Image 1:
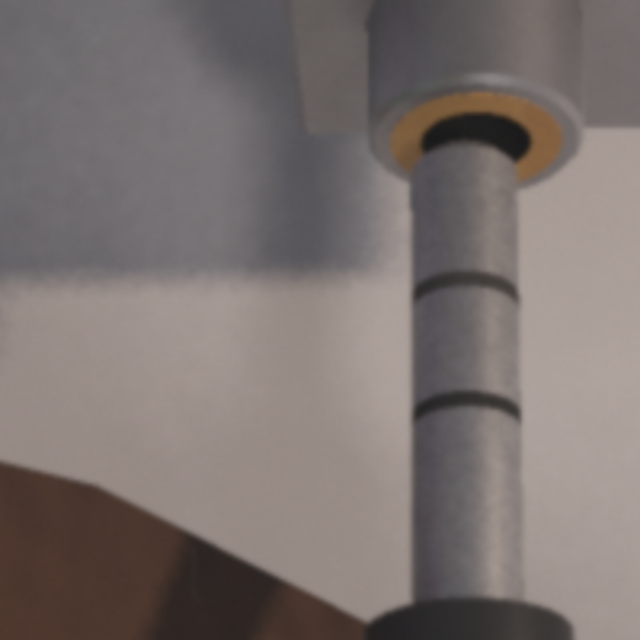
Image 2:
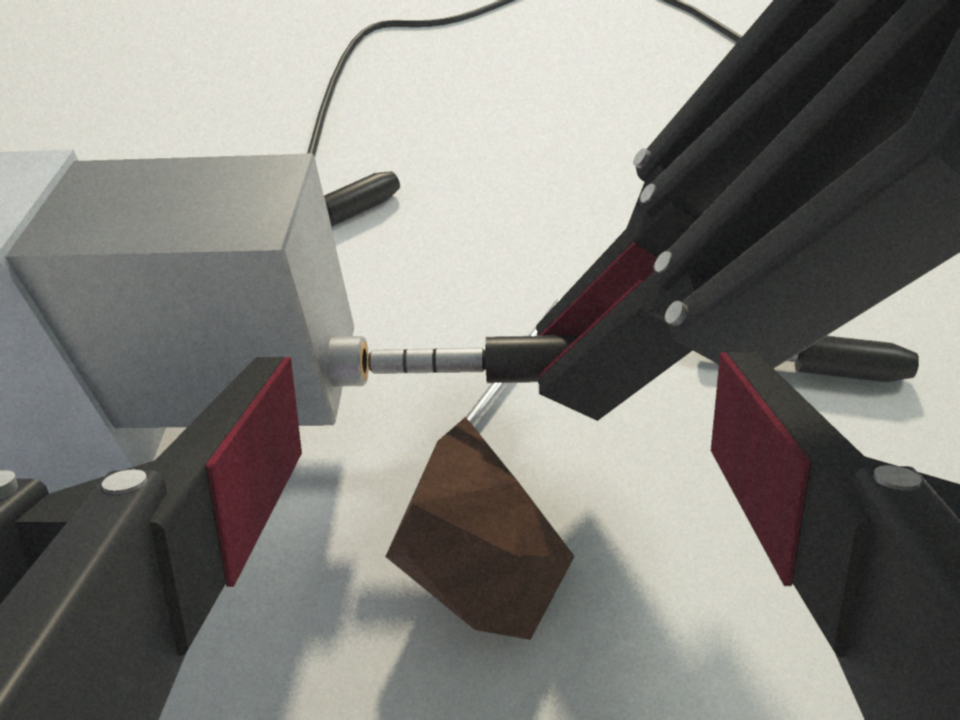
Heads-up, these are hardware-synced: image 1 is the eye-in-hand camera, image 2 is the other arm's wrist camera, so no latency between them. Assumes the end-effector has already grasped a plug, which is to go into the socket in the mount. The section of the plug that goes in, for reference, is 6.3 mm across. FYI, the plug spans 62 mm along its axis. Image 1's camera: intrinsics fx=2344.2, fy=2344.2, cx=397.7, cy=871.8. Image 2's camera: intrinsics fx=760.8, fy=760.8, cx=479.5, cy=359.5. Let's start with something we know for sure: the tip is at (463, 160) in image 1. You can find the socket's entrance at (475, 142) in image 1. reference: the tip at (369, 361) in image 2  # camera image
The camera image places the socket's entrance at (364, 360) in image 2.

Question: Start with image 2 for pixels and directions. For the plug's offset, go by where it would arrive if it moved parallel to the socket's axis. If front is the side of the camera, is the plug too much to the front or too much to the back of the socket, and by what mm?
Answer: Too much to the front, 0.8 mm.
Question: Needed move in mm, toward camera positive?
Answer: -0.8 mm
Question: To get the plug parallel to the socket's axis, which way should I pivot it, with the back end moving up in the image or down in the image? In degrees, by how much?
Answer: 0.0°
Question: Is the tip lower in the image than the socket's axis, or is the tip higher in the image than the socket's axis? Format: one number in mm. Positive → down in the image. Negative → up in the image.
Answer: 0.2
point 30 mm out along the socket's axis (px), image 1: (481, 613)
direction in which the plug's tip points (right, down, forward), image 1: [0.00, -0.97, 0.25]
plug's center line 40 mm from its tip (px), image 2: (525, 359)
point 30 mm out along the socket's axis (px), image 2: (480, 359)
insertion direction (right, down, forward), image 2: [-1.00, 0.02, 0.05]
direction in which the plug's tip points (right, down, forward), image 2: [-1.00, 0.02, 0.05]
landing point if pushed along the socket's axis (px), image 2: (363, 361)
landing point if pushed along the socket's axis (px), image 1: (463, 138)
